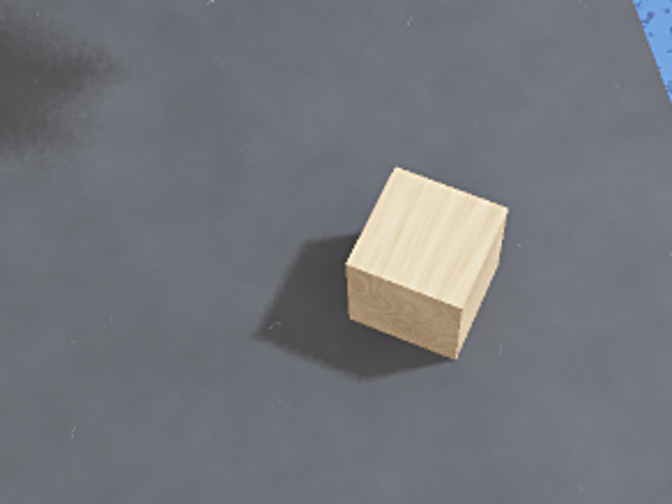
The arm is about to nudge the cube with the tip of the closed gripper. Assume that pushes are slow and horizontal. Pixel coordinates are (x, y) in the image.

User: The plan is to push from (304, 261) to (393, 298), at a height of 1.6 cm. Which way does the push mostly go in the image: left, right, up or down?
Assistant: right

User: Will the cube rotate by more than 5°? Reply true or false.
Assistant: true
